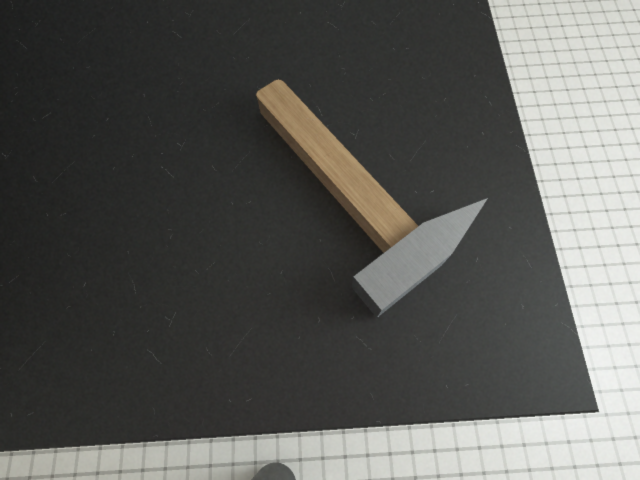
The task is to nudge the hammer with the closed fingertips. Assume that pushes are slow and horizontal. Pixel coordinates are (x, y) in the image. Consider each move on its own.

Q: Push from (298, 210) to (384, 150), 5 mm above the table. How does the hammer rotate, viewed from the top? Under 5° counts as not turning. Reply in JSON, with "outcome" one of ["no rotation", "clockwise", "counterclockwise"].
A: {"outcome": "clockwise"}

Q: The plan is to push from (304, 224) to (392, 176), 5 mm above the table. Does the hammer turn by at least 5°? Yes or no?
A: Yes

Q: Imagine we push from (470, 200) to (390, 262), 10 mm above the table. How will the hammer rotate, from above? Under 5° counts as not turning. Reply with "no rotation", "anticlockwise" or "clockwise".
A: no rotation

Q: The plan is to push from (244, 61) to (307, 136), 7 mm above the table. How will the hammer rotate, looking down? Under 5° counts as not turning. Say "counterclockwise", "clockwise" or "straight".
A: straight

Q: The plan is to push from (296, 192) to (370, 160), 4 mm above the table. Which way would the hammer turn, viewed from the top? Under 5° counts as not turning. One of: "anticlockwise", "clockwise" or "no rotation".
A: clockwise

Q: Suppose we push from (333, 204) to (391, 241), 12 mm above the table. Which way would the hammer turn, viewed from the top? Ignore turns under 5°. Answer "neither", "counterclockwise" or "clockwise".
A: clockwise

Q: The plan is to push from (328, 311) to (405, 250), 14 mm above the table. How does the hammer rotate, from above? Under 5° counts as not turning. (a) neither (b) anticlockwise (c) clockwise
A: a

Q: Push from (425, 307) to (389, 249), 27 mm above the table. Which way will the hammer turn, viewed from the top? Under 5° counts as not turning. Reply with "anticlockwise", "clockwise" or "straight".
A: clockwise

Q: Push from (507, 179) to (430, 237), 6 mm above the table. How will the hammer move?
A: It slides, and turns clockwise by about 10° (seen from above).

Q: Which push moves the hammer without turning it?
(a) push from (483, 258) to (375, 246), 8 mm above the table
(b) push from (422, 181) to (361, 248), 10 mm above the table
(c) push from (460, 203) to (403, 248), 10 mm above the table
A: (c)
